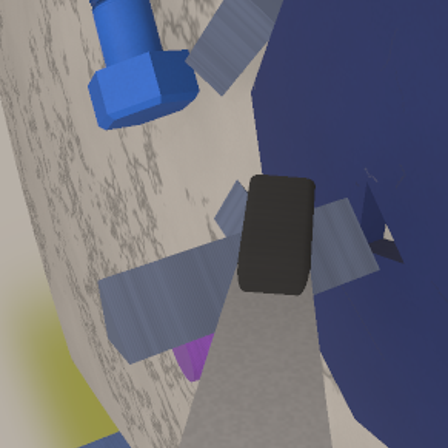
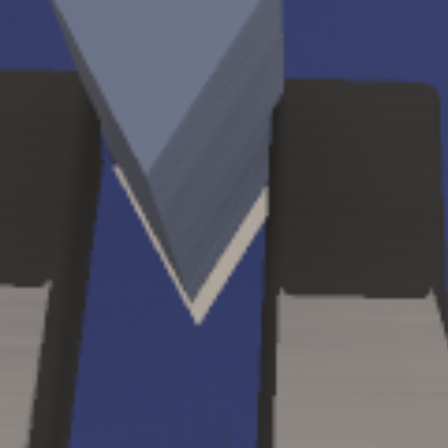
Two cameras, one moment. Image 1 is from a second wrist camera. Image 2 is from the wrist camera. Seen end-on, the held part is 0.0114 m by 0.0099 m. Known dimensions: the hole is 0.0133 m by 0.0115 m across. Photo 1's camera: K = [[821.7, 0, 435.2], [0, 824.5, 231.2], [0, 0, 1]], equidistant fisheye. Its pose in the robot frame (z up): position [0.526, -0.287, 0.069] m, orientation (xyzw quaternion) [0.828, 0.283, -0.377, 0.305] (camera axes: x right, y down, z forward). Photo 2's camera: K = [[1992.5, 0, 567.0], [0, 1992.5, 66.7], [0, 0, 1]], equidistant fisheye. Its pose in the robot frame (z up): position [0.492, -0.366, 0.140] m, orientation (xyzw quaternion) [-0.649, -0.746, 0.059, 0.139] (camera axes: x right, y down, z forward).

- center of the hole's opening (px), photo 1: [375, 231]
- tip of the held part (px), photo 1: [355, 240]
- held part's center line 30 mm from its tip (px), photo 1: [164, 309]
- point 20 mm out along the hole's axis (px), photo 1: [254, 273]
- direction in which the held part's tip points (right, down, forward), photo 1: [0.80, -0.29, 0.53]
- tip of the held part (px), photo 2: [195, 201]
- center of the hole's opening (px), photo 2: [201, 209]
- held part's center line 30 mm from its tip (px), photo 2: [163, 77]
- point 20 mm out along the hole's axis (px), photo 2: [185, 138]
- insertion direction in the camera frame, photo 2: [-0.13, 0.27, 0.95]
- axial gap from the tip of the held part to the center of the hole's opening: 3.6 mm
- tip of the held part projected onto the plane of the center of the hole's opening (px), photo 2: [198, 213]
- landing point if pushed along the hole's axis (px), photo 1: [376, 233]
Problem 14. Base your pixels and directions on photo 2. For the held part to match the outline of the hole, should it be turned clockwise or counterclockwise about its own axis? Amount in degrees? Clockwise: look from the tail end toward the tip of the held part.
0 degrees
